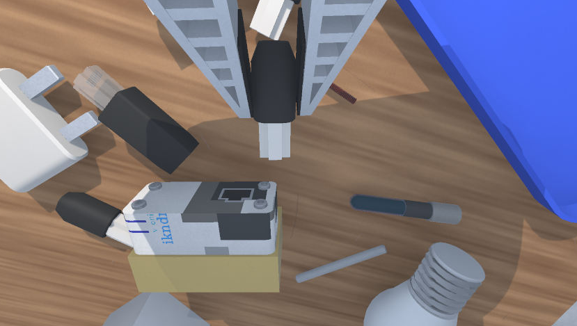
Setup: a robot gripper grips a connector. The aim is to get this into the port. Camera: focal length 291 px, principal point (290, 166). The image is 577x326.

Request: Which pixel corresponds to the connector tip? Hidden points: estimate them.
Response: (275, 154)
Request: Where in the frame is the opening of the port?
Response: (236, 193)
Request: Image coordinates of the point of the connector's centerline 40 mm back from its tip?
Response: (273, 45)
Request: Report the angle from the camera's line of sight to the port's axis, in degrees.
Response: 60 degrees
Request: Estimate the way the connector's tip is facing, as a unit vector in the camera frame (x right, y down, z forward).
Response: [-0.01, 0.88, 0.47]
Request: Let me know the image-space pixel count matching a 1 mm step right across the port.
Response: 2.3
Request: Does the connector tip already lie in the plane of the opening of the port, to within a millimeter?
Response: No
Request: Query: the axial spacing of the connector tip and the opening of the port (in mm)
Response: 20.1 mm
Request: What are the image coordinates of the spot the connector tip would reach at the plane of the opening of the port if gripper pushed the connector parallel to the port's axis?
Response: (276, 197)
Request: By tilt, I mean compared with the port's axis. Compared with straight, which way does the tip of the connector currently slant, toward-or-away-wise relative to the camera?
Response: Away from the camera
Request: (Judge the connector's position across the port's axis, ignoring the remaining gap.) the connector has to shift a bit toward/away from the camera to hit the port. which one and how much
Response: away, 6.2 mm
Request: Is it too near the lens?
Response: Yes
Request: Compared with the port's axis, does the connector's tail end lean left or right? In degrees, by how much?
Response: Right, 1 degree
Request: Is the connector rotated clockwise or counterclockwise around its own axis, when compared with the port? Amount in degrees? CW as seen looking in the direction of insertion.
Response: Counterclockwise, 4 degrees
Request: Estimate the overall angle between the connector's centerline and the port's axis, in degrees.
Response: 3 degrees
